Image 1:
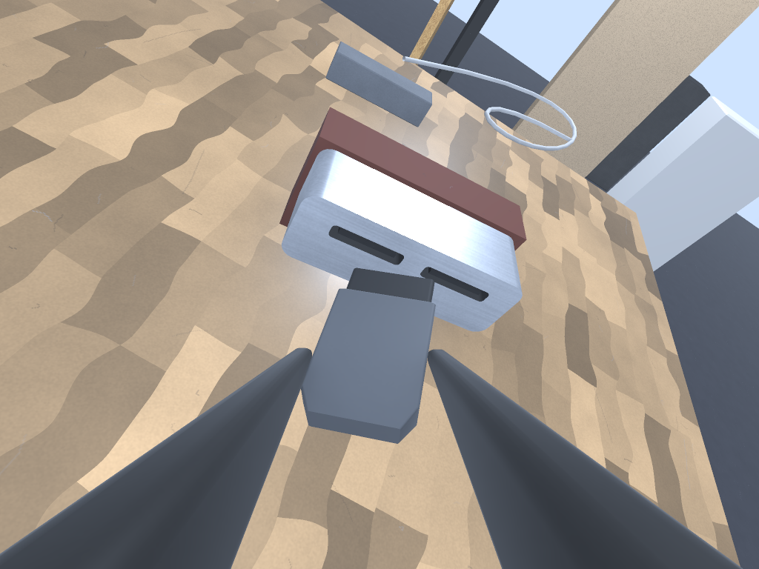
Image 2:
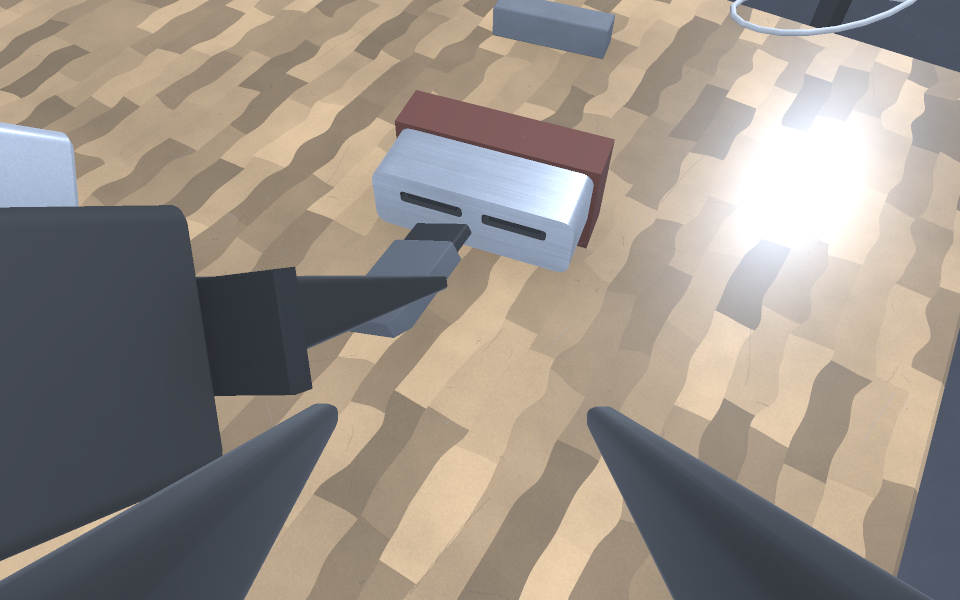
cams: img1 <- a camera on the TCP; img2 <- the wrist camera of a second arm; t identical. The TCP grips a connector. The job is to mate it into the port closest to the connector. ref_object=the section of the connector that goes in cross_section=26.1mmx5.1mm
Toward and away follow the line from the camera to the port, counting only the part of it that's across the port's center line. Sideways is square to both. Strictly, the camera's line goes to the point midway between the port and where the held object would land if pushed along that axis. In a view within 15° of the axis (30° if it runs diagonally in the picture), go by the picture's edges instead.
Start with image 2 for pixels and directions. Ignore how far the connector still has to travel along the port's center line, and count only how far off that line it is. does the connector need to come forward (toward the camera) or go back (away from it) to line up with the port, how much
back, 5.0 mm

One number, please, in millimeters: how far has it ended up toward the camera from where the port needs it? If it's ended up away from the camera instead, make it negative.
+5.0 mm

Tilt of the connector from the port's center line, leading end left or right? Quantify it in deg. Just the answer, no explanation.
7° right

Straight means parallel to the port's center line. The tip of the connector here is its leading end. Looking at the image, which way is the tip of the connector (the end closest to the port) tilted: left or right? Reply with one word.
right

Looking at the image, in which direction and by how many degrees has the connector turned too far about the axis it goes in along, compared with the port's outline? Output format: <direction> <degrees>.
counterclockwise 26

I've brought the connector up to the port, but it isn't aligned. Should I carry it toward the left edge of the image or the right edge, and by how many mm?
The left edge, 8.9 mm
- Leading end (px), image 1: (393, 278)
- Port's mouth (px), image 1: (366, 245)
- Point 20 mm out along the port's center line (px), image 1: (359, 289)
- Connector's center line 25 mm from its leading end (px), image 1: (377, 337)
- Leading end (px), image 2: (443, 228)
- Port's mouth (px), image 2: (430, 204)
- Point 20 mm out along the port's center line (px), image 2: (410, 239)
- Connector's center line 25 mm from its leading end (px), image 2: (409, 272)
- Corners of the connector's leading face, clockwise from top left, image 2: (415, 222), (467, 223), (472, 233), (420, 232)
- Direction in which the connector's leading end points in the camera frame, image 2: [0.47, -0.70, 0.54]
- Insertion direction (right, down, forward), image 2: [0.35, -0.75, 0.57]
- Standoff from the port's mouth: 11.2 mm
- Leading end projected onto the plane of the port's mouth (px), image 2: (454, 208)
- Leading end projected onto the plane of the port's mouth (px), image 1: (395, 255)
